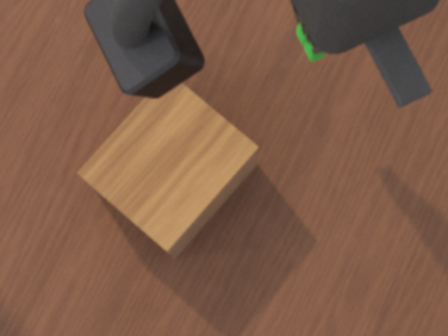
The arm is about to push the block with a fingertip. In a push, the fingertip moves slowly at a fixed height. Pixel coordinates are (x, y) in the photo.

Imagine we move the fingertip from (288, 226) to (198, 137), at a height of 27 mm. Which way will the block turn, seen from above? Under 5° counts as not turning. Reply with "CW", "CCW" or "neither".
CCW
